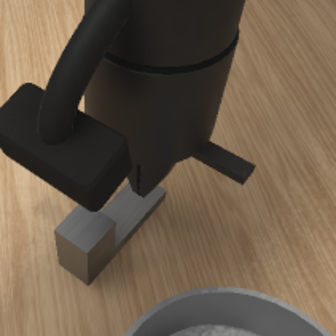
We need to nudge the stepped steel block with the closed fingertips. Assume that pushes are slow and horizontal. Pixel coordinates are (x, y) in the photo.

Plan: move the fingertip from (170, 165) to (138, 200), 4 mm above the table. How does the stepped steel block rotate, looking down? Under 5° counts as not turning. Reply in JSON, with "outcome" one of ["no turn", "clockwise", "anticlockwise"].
{"outcome": "no turn"}
